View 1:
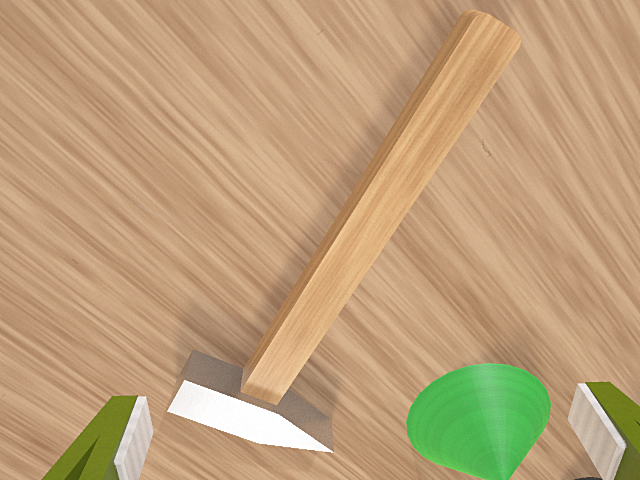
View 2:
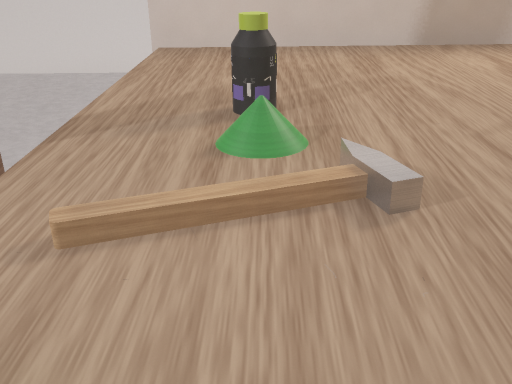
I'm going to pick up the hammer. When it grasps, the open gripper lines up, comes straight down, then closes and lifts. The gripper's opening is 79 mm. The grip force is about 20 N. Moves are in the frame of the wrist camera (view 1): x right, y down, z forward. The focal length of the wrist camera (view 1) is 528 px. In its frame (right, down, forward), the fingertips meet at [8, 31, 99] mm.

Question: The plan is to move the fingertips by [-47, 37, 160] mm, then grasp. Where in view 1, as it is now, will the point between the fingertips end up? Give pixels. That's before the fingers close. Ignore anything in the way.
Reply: [239, 379]

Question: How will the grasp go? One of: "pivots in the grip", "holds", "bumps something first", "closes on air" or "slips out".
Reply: holds

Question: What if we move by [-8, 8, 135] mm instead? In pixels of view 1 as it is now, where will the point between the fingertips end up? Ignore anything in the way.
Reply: [320, 328]

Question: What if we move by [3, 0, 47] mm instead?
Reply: [358, 352]

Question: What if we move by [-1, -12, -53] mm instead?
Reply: [400, 464]

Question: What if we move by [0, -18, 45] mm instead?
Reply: [349, 290]

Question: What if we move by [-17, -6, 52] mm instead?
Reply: [289, 327]

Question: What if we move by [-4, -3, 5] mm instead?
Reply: [339, 382]

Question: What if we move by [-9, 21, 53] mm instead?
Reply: [317, 421]
